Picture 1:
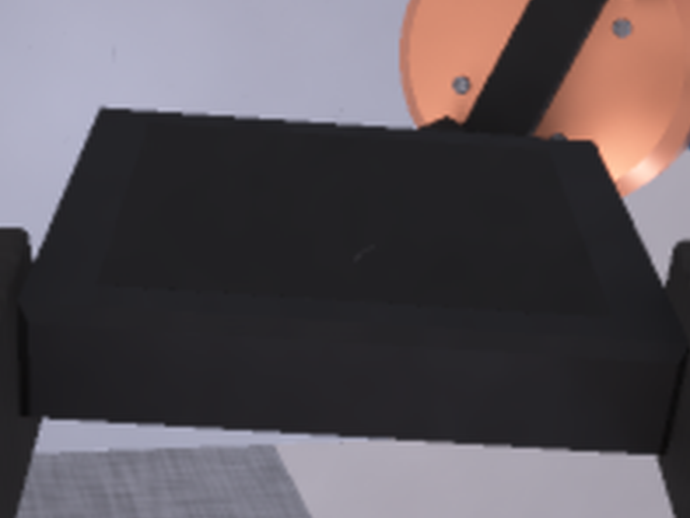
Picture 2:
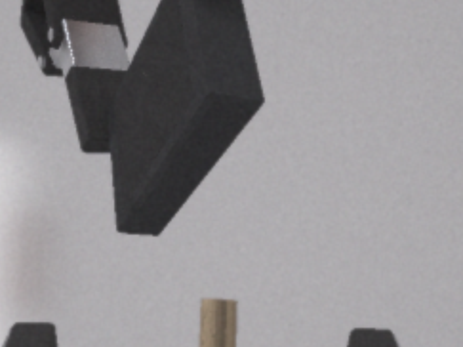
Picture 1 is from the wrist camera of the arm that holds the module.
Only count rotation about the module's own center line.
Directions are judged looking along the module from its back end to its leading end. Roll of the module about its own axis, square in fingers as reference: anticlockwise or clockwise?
Clockwise

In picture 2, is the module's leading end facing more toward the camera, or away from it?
Toward

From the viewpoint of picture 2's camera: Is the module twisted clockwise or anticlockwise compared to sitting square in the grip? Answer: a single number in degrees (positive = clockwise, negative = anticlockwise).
-3

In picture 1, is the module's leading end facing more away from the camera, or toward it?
Away

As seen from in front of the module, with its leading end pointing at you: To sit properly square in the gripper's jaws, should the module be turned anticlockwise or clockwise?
Clockwise
